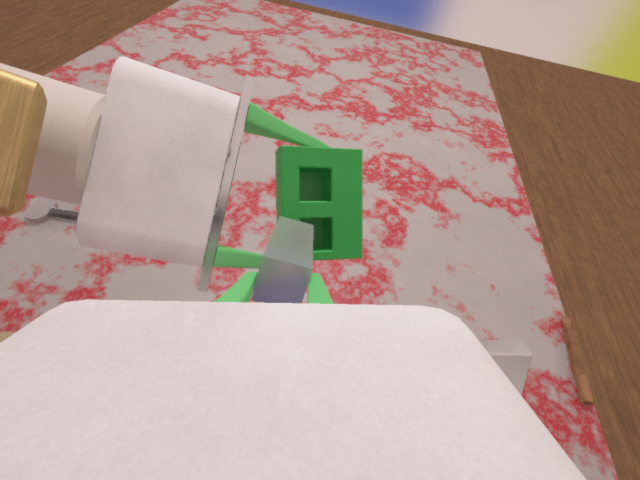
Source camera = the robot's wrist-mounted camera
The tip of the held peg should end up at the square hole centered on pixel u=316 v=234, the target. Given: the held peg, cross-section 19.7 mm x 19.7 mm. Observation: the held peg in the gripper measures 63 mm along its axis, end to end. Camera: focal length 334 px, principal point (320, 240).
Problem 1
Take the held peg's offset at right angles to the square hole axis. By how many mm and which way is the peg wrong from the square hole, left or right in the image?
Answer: 17.5 mm left
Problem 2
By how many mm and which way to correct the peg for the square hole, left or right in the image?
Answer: 17.5 mm right
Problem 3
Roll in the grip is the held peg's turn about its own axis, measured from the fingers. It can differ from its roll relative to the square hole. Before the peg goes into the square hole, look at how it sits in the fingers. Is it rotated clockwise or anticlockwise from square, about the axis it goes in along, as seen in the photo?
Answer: It's rotated clockwise from square.
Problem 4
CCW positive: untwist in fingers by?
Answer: +15°
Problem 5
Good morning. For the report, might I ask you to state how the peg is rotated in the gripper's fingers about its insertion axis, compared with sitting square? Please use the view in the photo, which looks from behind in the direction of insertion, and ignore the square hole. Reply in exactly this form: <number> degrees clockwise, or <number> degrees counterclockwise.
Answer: 15 degrees clockwise
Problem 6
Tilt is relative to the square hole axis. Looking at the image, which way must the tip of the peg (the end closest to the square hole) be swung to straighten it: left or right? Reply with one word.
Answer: left
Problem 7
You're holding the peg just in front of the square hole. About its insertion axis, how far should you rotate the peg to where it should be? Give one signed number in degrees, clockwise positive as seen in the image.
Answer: -15°
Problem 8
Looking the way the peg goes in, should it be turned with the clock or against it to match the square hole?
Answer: Against it
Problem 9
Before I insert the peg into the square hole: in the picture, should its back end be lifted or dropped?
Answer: Lifted
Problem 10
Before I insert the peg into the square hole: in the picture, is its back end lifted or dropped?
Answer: Dropped
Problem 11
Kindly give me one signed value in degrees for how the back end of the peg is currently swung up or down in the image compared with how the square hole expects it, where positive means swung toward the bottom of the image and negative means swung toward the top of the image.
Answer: +14°
